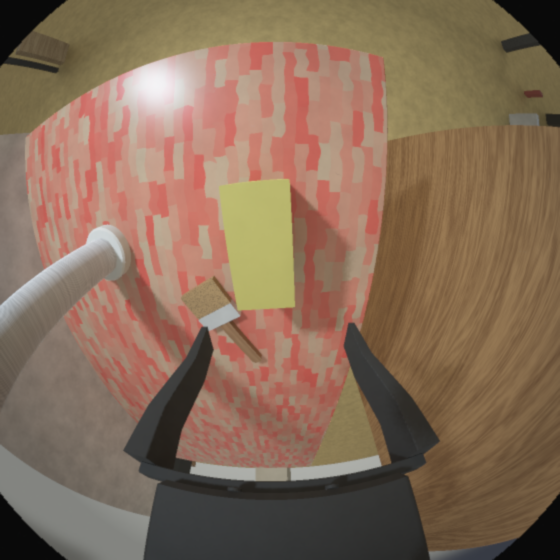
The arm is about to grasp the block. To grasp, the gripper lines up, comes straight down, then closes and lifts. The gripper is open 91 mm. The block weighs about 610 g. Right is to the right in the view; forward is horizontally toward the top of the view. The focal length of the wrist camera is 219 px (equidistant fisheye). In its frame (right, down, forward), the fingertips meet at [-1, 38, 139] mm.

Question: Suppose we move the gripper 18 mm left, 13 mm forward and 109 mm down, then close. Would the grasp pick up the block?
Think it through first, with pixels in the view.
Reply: Open fingertips: [218, 260] and [302, 257]
Their height above the table: 61 mm
Way in: clear.
The fingers overlap it by 30 mm from their tips.
Width at the pads: 59 mm
Once gripped, the pads press on it head-on.
Weight: about 610 g
Center of mass: [262, 237], 19 mm horizontally from the middle of where it's gripped
The pads can hold that.
Answer: Yes.
